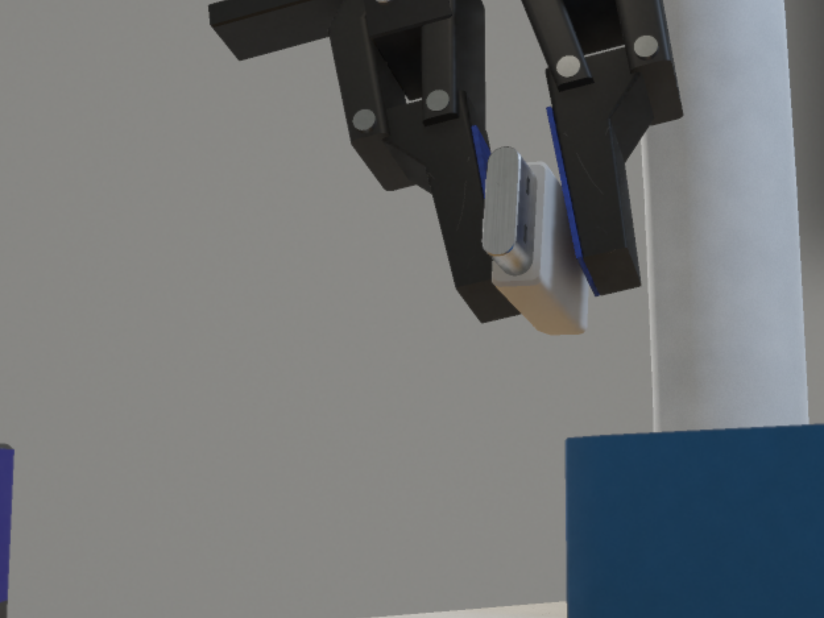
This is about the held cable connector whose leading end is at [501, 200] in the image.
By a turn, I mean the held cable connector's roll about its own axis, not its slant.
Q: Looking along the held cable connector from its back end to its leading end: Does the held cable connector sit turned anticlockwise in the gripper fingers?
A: Yes
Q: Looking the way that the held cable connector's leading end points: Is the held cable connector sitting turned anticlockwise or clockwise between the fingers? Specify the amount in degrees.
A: Anticlockwise, 13.2°
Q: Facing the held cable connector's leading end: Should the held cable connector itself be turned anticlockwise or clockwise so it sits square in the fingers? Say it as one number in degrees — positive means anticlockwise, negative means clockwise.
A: +13.2
